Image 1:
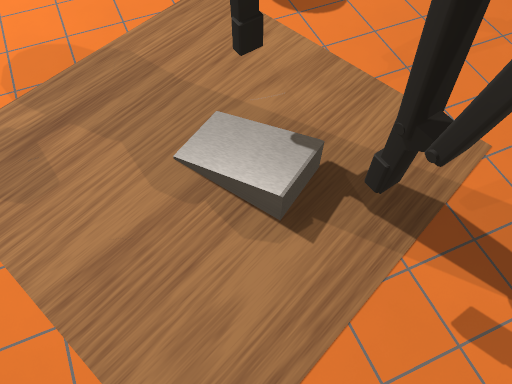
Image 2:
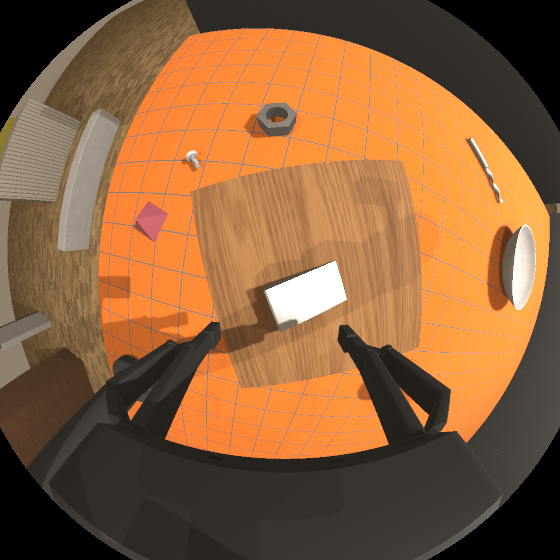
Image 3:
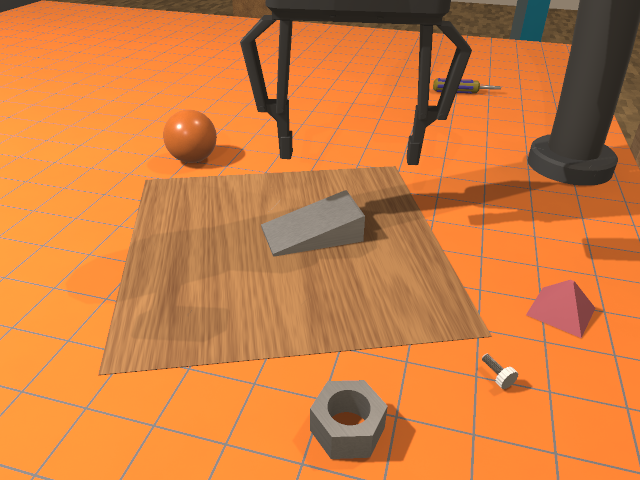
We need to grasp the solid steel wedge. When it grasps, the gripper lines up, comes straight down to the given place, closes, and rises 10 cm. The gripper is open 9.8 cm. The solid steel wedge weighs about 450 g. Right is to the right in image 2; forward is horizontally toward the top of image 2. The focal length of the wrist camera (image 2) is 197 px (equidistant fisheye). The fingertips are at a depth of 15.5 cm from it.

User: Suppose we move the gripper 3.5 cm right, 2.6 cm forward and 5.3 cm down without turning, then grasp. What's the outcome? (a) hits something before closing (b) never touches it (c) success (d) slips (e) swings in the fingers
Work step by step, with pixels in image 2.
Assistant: Open fingertips: (266, 287) and (357, 288)
Their height above the table: 1.5 cm
Way in: a finger hits the solid steel wedge at (265, 290).
Answer: a

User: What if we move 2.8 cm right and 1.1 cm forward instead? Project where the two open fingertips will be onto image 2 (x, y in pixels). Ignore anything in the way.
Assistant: (252, 318) and (369, 319)

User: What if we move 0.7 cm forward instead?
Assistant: (219, 322) and (339, 325)
